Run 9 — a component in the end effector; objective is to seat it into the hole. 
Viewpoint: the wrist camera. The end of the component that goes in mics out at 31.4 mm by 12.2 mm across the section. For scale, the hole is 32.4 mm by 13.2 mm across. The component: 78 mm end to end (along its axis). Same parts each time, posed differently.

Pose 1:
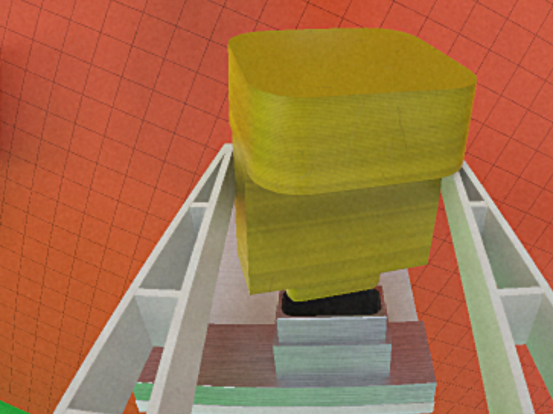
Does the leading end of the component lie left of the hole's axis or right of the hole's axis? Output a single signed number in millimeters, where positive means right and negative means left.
0.0
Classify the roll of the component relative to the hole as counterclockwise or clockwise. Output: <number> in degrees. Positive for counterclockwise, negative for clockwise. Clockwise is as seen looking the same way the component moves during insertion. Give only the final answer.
17.2
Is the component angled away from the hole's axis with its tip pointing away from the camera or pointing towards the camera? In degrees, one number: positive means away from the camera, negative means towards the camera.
1.3
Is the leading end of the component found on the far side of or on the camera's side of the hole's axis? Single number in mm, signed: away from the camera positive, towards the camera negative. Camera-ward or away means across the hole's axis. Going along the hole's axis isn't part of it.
-2.1
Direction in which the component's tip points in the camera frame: [-0.07, 0.89, 0.46]

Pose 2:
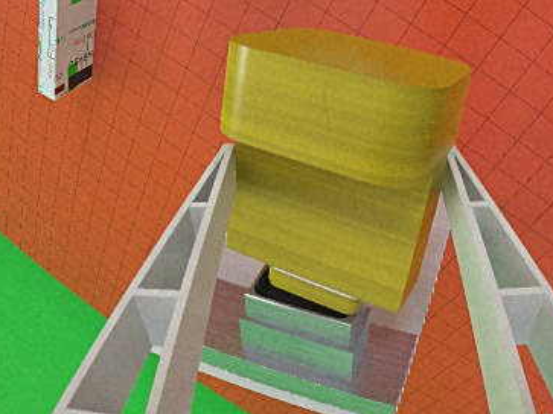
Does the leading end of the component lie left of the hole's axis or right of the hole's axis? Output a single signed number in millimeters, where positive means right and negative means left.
3.4
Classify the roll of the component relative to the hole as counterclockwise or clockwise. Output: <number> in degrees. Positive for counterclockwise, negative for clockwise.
-5.6
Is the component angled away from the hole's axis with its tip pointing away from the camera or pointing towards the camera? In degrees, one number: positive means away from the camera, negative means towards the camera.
-11.2
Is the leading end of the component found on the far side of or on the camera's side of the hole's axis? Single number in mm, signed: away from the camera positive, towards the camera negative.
-2.4
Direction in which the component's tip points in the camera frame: [-0.17, 0.92, 0.35]

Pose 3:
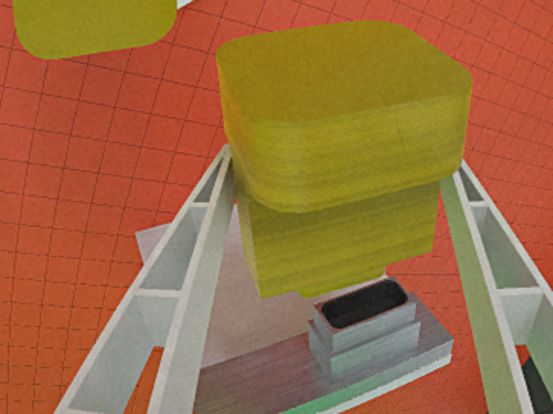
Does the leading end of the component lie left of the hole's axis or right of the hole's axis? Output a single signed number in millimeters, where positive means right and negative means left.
-9.7
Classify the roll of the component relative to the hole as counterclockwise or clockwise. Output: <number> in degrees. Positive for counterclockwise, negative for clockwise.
-5.1
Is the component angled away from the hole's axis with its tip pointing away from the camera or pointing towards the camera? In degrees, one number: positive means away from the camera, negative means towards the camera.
0.0
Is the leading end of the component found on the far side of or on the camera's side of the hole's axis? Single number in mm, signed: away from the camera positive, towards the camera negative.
-14.1
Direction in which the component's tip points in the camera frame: [-0.01, 0.84, 0.54]

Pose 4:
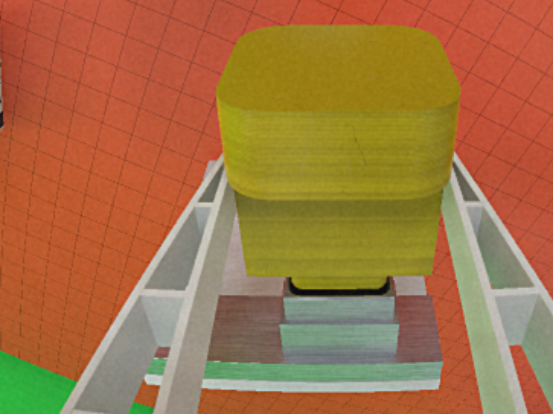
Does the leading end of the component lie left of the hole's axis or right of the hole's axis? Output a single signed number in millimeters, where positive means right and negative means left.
0.0
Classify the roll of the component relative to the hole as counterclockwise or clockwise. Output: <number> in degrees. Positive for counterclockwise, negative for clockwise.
0.0
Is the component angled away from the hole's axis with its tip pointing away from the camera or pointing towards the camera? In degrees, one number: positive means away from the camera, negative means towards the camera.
0.0
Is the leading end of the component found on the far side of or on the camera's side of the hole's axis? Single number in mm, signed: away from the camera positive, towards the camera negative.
0.0
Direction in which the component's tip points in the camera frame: [-0.01, 0.84, 0.54]

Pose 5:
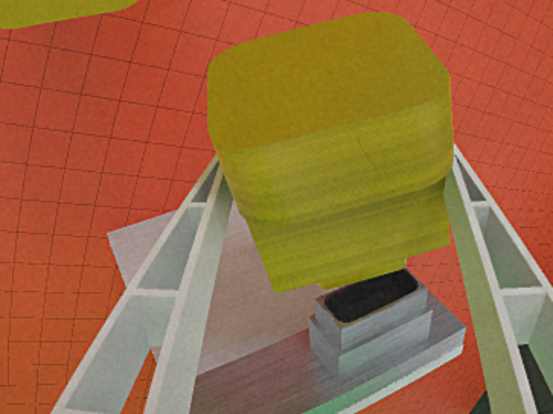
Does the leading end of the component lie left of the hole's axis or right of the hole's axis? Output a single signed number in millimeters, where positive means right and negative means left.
-4.4
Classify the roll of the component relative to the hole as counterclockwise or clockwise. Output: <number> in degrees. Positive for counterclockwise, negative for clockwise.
-19.8
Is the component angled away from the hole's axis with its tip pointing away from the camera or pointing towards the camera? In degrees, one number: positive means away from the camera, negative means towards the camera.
5.8
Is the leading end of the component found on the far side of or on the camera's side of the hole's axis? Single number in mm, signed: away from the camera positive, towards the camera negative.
2.0
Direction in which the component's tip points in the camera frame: [0.16, 0.78, 0.61]

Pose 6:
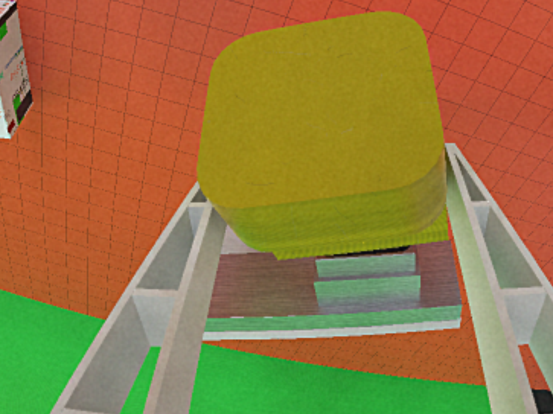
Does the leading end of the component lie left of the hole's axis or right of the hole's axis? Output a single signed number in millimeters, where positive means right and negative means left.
0.2
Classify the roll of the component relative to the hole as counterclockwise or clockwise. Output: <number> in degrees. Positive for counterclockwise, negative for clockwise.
-0.6
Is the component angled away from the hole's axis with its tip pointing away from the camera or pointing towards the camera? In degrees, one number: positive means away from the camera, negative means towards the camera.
13.4
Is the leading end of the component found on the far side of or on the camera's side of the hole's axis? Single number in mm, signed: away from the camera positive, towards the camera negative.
-5.2
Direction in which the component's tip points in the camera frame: [0.18, 0.55, 0.82]

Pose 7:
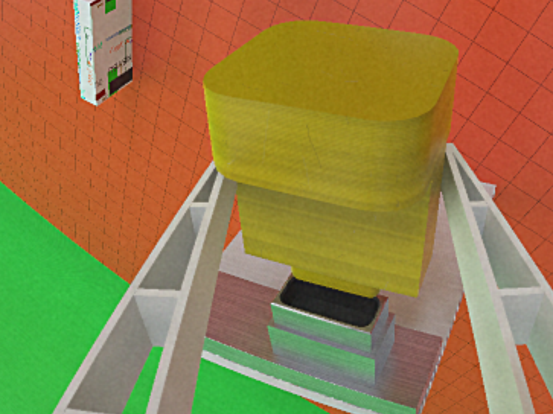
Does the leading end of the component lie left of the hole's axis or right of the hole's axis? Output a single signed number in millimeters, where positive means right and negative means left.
3.7
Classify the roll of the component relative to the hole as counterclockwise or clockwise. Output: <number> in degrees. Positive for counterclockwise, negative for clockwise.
2.9
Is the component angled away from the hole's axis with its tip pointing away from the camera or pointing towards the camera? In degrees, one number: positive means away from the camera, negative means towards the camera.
-1.9
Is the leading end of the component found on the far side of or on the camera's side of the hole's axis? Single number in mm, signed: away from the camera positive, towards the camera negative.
3.9
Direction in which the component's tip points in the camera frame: [-0.01, 0.84, 0.54]

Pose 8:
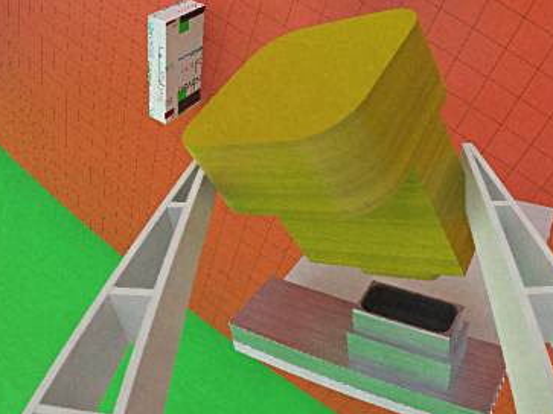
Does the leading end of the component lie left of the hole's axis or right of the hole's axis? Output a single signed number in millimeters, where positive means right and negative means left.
-2.1
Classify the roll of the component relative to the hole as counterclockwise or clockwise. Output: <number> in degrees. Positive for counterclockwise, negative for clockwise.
-2.2
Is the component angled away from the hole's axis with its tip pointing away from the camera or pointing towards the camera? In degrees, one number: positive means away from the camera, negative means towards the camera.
6.2
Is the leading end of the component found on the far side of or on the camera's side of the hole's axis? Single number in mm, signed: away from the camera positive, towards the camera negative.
1.9
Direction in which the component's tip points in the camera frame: [0.41, 0.74, 0.53]
